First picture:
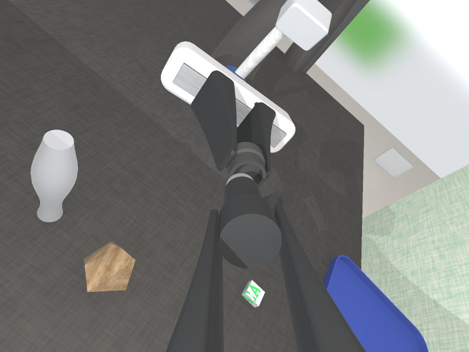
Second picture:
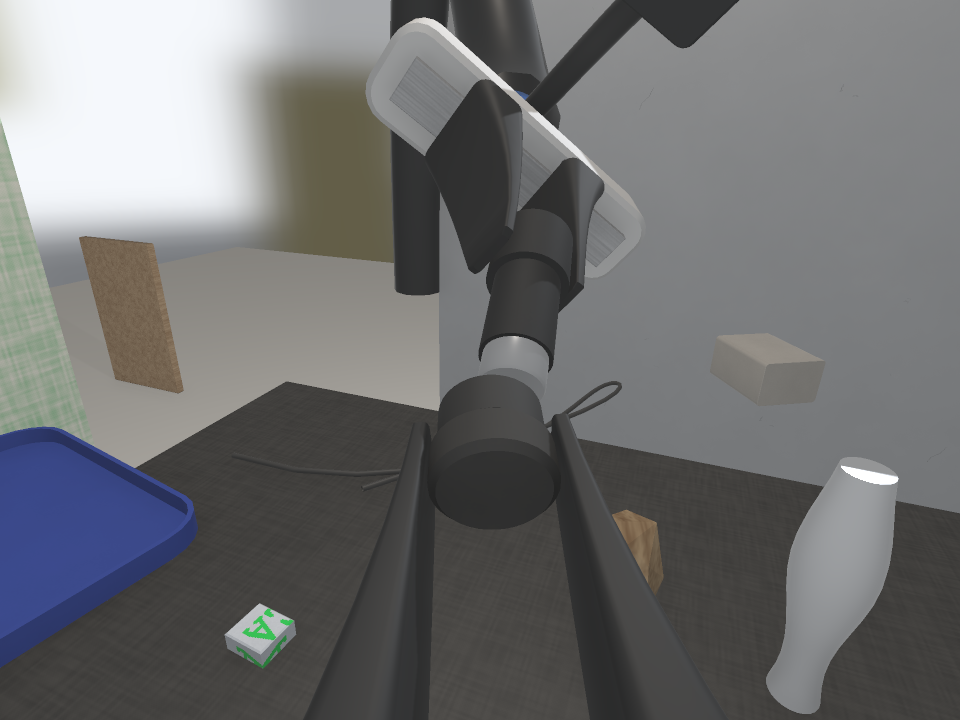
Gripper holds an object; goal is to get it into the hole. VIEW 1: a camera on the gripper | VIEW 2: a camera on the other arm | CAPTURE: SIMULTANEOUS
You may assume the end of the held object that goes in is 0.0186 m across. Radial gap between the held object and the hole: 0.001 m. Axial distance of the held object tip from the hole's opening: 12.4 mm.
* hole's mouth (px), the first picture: (247, 176)
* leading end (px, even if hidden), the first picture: (240, 186)
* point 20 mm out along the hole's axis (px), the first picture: (251, 196)
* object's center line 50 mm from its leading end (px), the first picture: (247, 226)
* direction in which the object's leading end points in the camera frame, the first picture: [-0.05, -0.33, 0.94]
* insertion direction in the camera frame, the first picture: [-0.07, -0.60, 0.80]
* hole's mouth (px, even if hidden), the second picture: (490, 415)
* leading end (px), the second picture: (510, 388)
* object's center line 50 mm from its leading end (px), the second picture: (530, 265)
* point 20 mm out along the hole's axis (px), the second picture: (487, 366)
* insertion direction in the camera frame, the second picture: [0.03, 0.59, -0.81]
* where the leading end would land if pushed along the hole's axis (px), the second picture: (514, 420)
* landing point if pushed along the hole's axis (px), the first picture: (238, 174)
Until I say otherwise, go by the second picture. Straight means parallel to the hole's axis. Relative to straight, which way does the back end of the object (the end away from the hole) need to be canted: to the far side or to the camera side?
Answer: Far side
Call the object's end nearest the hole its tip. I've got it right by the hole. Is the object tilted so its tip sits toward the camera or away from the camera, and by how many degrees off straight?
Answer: Tip away from the camera, 14°
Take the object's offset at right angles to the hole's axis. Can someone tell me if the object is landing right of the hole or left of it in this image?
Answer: It's landing right of it.
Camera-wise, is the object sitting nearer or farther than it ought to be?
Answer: farther
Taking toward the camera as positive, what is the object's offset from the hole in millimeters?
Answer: -2.4 mm
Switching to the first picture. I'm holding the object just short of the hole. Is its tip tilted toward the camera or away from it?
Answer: Away from the camera.
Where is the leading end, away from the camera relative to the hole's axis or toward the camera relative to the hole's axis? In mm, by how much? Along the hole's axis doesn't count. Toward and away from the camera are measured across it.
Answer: toward, 2.6 mm
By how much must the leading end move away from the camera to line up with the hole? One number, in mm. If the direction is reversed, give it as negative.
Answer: 2.6
